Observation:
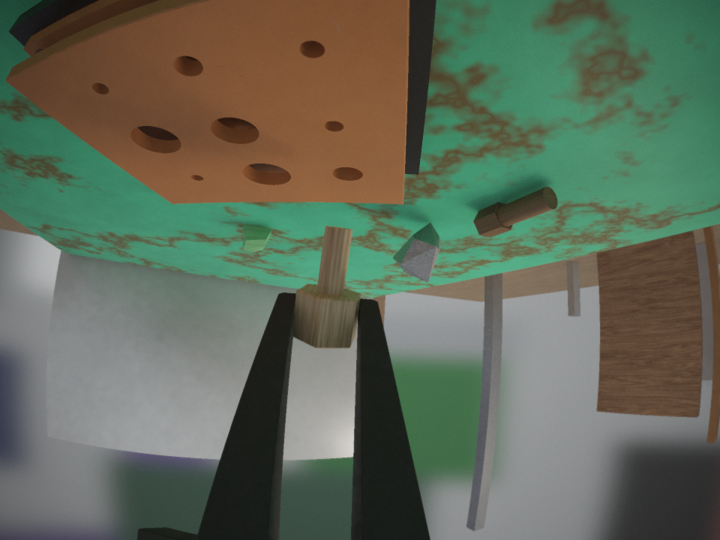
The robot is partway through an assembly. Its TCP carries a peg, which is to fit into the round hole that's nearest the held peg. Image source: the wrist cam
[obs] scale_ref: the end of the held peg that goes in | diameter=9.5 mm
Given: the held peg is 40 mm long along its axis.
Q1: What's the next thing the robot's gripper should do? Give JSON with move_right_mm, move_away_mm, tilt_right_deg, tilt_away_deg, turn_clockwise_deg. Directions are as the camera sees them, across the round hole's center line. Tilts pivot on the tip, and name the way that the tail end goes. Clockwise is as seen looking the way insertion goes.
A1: {"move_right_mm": 1.4, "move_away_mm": 0.2, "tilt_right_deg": 4, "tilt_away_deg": -20, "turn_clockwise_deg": 0}

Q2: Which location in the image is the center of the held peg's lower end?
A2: (339, 227)

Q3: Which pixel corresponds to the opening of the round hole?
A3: (347, 174)

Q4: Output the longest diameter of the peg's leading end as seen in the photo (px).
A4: 27 px

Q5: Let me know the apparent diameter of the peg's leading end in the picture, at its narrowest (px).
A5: 1 px

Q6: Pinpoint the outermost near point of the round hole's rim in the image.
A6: (348, 167)

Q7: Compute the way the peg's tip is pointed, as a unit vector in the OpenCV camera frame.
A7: [0.15, -0.98, -0.14]

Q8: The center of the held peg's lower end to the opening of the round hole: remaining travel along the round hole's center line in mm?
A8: 20.7 mm

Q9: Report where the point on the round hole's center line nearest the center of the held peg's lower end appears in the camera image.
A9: (343, 228)

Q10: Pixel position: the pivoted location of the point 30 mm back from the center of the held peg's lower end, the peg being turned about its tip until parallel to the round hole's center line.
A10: (332, 315)

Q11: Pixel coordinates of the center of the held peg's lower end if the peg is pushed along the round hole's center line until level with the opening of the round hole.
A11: (343, 173)

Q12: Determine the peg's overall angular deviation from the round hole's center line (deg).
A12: 21 degrees
